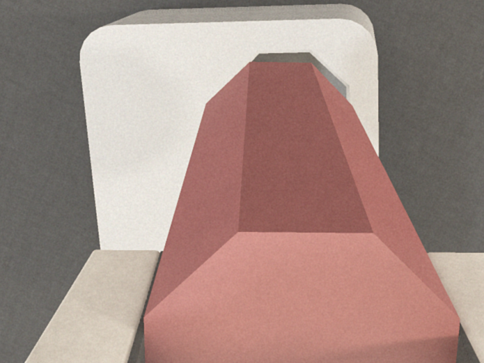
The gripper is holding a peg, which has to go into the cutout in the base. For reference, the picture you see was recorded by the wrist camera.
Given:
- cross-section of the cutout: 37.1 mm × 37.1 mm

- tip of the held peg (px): (278, 133)
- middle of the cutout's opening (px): (286, 112)
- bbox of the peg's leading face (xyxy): [205, 61, 352, 201]
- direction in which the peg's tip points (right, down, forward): [-0.03, -0.25, 0.97]
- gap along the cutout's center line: 38.1 mm
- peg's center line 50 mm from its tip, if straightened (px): (250, 210)
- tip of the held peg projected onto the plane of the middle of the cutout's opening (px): (291, 98)
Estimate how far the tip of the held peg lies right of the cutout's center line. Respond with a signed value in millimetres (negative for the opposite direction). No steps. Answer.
0.0
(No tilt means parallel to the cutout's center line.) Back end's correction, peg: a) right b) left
b
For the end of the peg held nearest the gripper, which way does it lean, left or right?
right
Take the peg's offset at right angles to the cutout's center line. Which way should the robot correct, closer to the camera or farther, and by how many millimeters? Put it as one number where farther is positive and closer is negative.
+5.0 mm
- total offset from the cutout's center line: 5.0 mm
